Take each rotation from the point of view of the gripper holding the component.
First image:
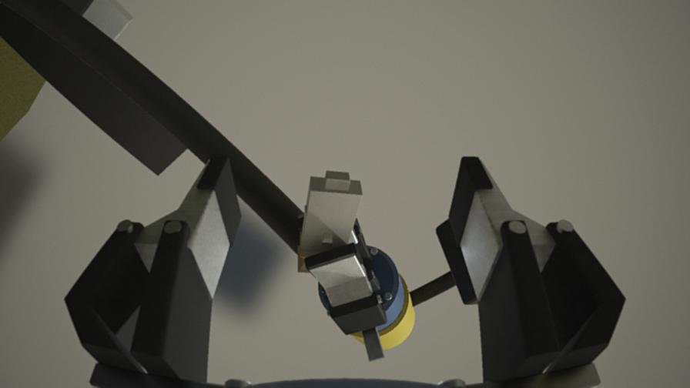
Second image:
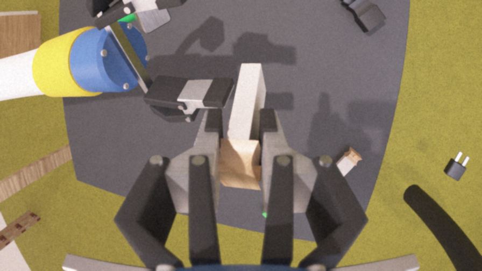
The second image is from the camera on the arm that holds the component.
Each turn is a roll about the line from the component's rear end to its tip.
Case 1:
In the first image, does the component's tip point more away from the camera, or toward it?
Toward
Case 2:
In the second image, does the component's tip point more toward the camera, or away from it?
Away
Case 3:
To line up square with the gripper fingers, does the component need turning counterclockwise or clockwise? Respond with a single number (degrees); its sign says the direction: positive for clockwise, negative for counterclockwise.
+11
